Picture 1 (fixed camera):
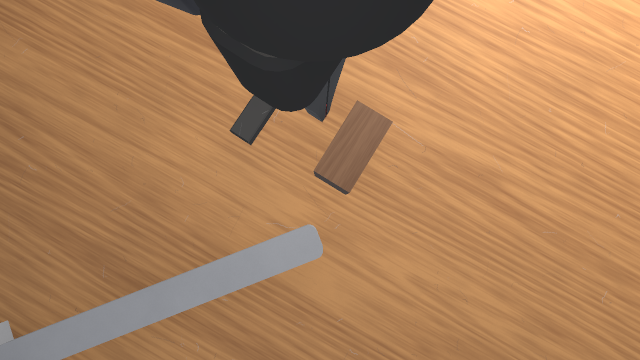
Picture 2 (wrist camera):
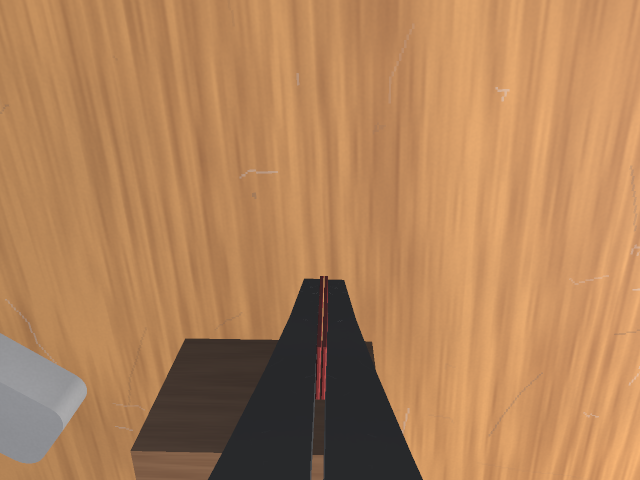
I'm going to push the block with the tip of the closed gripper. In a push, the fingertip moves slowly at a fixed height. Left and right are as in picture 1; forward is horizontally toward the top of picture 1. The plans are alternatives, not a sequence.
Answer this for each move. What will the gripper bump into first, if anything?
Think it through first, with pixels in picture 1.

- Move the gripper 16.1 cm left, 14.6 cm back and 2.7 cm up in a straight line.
Path of the gripper's tip: (318, 112) to (64, 328)
Height above the table: 1.2 cm to 3.9 cm
Nothing is in the way.
Answer: Nothing

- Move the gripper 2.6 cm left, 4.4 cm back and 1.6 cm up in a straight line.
Path of the gripper's tip: (318, 112) to (280, 170)
Height above the table: 1.2 cm to 2.8 cm
Nothing is in the way.
Answer: Nothing

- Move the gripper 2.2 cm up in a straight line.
Path of the gripper's tip: (318, 112) to (318, 104)
Height above the table: 1.2 cm to 3.4 cm
Nothing is in the way.
Answer: Nothing
